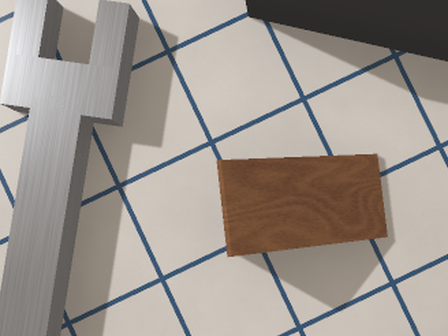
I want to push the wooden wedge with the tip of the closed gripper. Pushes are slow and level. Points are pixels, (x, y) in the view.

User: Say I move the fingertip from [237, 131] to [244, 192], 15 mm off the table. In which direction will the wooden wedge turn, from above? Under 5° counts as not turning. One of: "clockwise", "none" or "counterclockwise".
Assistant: counterclockwise

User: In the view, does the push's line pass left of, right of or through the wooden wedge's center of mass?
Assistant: Left of it

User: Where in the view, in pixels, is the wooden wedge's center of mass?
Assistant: [285, 205]

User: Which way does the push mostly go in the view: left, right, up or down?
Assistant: down
